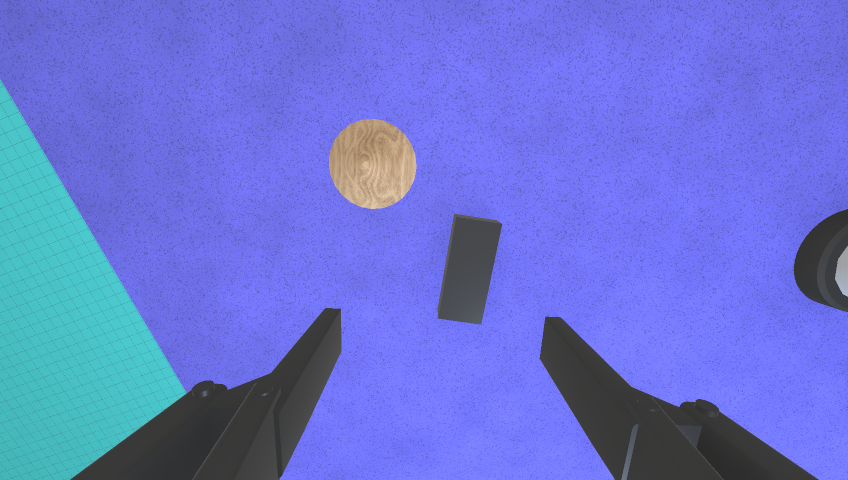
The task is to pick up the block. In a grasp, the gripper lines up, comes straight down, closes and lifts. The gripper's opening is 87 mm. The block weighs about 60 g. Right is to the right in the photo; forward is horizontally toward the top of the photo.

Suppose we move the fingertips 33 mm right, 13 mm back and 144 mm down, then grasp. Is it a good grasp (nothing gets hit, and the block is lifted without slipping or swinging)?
Yes.

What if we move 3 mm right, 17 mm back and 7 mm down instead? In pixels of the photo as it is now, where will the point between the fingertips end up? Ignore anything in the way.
(447, 360)

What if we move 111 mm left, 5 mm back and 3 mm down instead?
(193, 341)

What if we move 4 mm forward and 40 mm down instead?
(438, 291)

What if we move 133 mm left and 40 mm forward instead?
(115, 242)

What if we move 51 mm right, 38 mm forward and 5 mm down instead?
(563, 246)

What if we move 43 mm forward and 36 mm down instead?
(439, 222)

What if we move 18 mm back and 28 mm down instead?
(438, 338)

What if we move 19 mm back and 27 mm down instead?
(438, 340)
